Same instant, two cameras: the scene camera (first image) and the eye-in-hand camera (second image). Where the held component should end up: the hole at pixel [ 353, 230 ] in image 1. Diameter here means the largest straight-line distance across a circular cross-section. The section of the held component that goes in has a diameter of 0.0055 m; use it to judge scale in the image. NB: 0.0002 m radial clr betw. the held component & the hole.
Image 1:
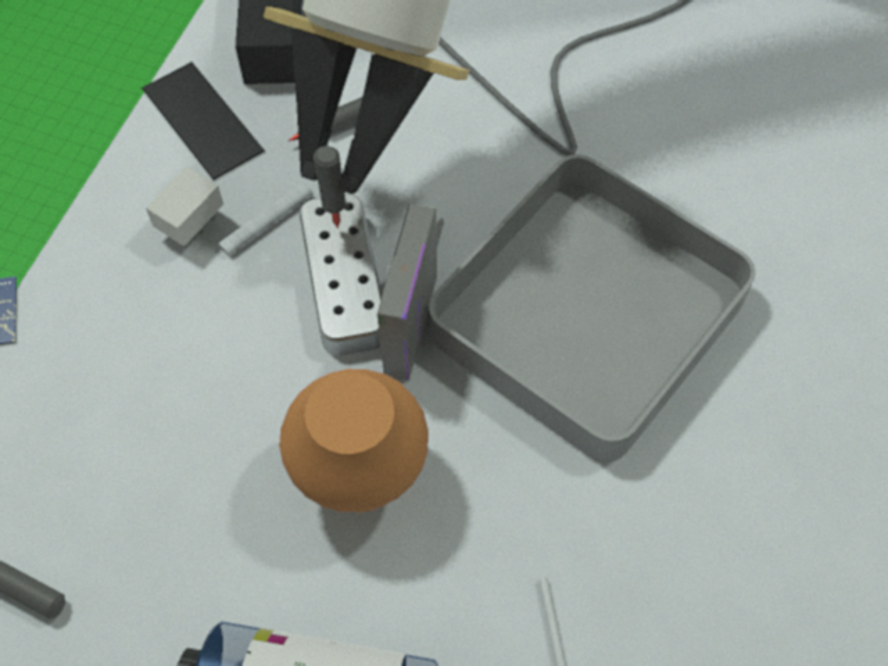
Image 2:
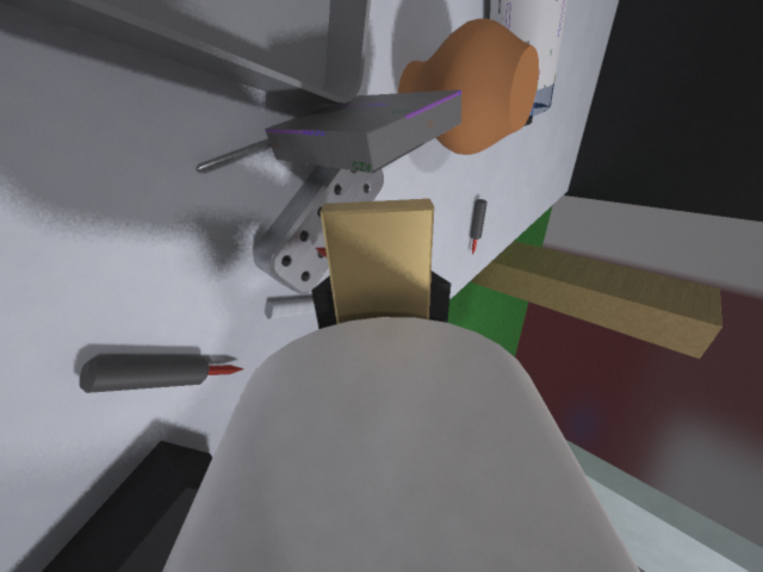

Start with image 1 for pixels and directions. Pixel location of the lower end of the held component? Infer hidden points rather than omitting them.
(337, 228)
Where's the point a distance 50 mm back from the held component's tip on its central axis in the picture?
(330, 178)
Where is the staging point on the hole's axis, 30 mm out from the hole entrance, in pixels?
(349, 201)
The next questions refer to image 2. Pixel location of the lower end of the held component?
(315, 248)
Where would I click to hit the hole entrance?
(304, 236)
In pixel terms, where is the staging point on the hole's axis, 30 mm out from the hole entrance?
(340, 249)
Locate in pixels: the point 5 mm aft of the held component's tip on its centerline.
(321, 250)
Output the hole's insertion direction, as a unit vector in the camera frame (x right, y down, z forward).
[-0.75, -0.32, 0.57]
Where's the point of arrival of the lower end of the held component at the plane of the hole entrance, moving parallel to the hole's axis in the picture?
(312, 247)
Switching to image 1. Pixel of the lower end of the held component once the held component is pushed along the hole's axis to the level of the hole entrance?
(338, 230)
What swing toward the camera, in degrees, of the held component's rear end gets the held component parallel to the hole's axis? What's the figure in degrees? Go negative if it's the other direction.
0
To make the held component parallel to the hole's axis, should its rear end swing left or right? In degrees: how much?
0 degrees
